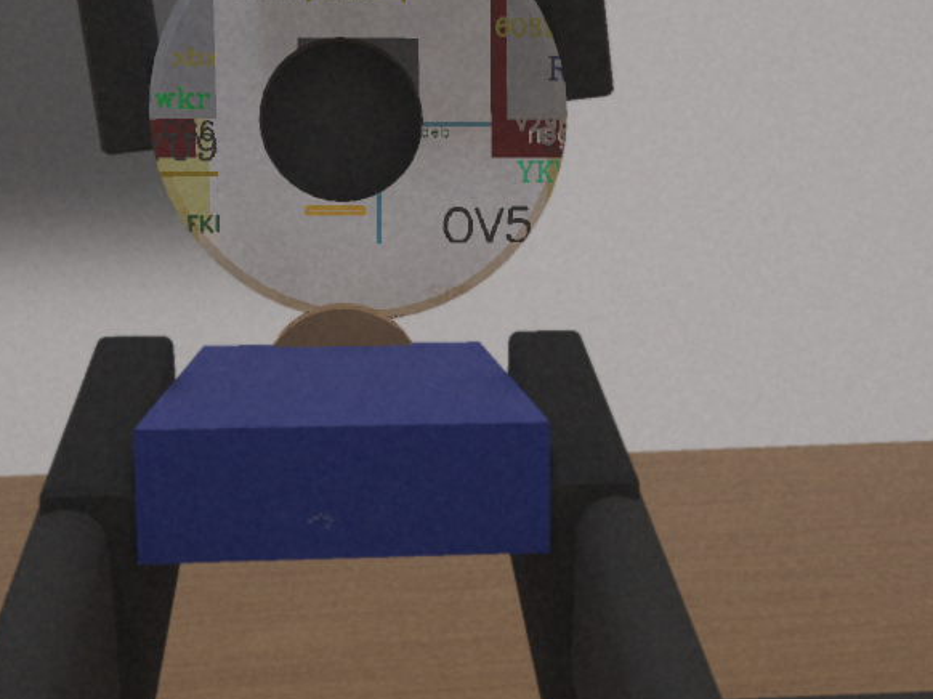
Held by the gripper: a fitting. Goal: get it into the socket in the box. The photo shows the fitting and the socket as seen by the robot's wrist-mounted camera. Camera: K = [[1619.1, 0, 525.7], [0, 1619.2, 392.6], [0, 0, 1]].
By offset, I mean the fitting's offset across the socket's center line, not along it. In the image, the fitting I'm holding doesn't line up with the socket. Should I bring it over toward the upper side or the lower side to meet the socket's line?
upper
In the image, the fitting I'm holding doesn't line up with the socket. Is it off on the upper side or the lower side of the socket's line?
lower
